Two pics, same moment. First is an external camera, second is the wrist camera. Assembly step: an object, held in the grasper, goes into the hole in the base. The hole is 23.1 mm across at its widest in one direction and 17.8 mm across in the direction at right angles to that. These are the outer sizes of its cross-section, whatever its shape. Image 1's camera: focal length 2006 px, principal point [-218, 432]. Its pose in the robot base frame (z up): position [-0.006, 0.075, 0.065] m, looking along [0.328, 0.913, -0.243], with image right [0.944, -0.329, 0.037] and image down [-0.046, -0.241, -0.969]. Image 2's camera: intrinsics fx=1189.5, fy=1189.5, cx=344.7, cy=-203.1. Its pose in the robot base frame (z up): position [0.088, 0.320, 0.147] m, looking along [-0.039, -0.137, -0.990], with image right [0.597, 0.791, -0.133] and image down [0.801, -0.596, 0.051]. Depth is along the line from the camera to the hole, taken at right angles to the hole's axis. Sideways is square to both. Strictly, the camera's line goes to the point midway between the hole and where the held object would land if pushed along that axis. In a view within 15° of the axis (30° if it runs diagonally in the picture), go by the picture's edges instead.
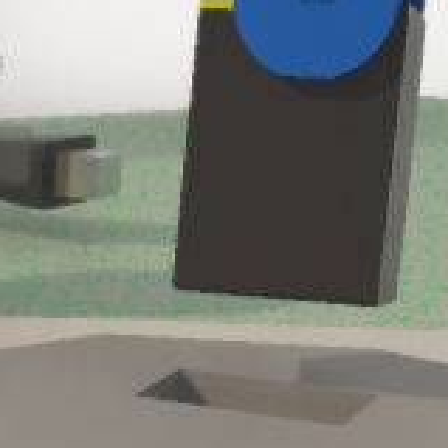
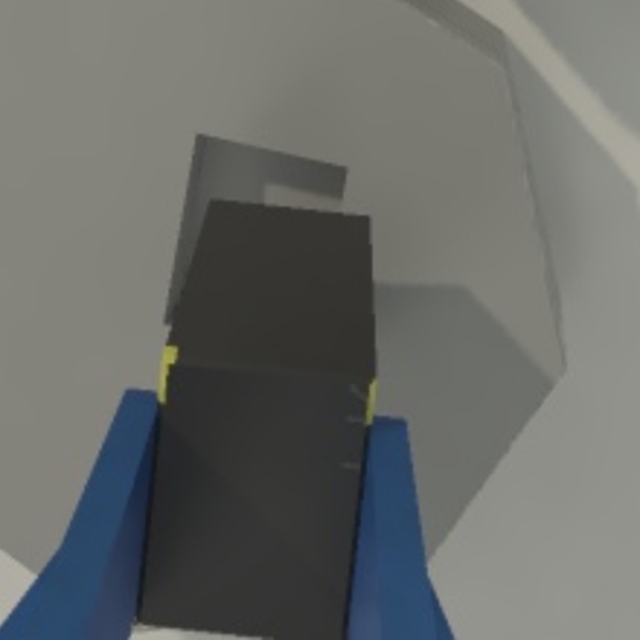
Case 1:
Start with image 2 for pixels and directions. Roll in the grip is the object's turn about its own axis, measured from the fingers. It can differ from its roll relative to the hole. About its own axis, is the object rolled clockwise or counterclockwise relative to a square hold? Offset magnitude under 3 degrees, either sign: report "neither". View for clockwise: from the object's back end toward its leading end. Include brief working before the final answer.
Across its leading end, its midline runs from [204, 299] to [353, 316]
Square in the fingers, that would run from [204, 299] to [353, 316]
So it's rolled about 0°
=> neither

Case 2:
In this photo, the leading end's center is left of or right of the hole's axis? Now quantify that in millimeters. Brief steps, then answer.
Leading end at [279, 307], hole at [254, 247]
Gap along the axis ≈ 10.5 mm
Pushed straight in, it lands at [296, 264]
Its miss has a component of 45.6 px right
Scale that way ≈ 8.84 px/mm
Offset = 45.6 / 8.84 = 5.2 mm
=> right, 5.2 mm

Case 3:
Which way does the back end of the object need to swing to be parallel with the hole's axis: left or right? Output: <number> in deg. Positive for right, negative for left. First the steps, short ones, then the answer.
Leading end at [279, 307]
30 mm back along its center line: [256, 487]
If it were straight, that would be at [208, 486]
The difference has a component of 44.5 px right
At about 12.67 px/mm, that's 44.5 / 12.67 = 3.5 mm
Its back end leans asin(3.5 / 30) = 7° that way, so its leading end points left
=> -7

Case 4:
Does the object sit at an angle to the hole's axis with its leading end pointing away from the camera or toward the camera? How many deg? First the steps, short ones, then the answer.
If it were straight, the object would be seen about 28° from end-on
It's seen about 26° from end-on
Its back end leans 28 - 26 = 2° toward the camera, so its leading end points away from the camera
=> away, 2 degrees

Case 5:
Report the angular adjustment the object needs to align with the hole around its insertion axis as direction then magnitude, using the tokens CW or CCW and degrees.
CW 4

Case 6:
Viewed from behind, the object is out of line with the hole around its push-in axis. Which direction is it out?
Counterclockwise

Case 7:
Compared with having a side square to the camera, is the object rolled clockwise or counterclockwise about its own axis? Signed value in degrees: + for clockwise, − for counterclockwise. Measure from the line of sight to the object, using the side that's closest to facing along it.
-1

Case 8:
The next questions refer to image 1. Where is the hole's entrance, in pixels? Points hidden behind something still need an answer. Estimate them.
[257, 395]

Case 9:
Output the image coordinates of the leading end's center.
[285, 297]

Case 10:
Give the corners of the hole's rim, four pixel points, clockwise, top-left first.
[132, 395], [180, 368], [379, 395], [343, 426]

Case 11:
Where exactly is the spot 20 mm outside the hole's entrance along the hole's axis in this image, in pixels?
[274, 216]

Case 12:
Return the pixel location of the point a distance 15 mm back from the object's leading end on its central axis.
[299, 162]

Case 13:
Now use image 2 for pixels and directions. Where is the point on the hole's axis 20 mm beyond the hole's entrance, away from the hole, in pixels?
[211, 334]

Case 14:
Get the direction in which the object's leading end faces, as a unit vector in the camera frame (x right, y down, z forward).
[0.00, -0.05, 1.00]

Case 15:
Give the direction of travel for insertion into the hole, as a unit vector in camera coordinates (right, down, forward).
[0.13, -0.05, 0.99]

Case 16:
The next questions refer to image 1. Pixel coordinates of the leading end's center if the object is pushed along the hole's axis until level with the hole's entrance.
[276, 388]

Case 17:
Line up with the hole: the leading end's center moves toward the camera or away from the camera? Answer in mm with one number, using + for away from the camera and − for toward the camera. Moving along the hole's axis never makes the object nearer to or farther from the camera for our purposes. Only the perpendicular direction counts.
-4.8

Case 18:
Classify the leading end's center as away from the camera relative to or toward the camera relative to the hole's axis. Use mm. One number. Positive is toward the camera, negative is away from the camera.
-4.8
